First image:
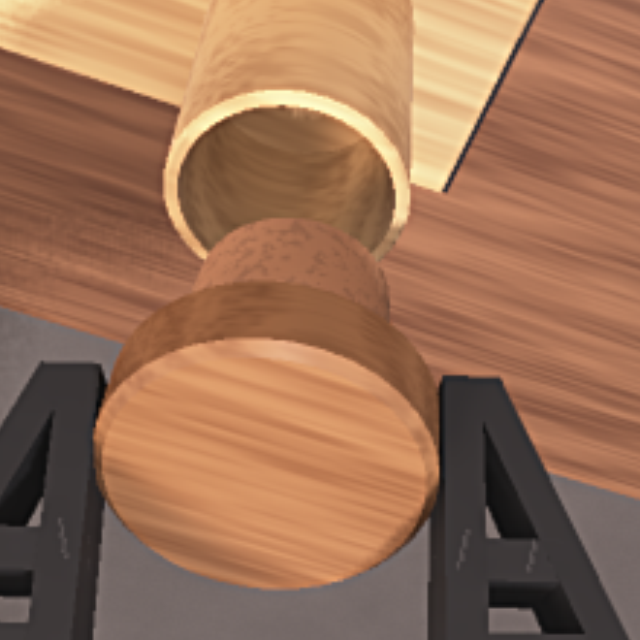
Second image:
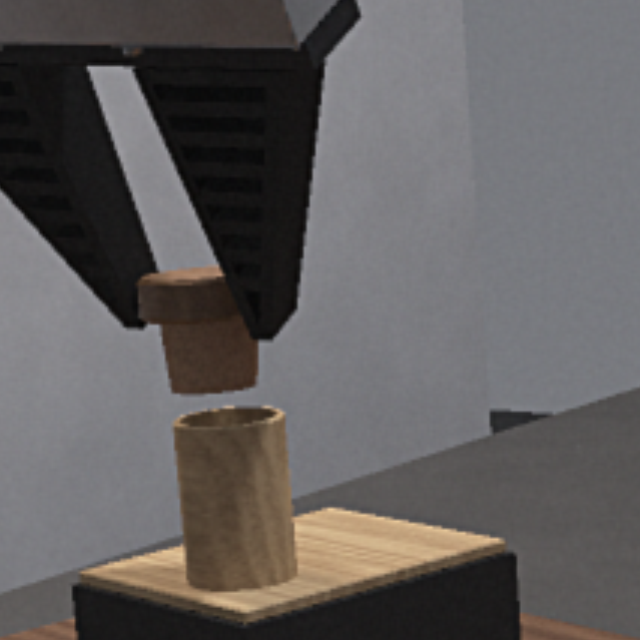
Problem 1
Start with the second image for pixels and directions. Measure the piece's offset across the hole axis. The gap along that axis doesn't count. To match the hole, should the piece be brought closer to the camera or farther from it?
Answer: Farther
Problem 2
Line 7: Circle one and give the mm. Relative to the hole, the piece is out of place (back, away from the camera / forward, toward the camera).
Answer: Forward, toward the camera, 6 mm
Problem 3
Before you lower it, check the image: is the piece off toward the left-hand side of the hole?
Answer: Yes
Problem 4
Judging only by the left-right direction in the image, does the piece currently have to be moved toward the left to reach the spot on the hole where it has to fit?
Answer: No
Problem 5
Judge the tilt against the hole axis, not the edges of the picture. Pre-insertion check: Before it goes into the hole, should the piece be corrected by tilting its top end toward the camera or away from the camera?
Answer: Its top end should be tilted 2° toward the camera.
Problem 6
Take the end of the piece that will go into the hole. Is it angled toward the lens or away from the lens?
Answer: Toward the lens
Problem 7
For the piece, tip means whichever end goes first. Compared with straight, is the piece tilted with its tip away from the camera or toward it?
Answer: It's tilted with its tip toward the camera.
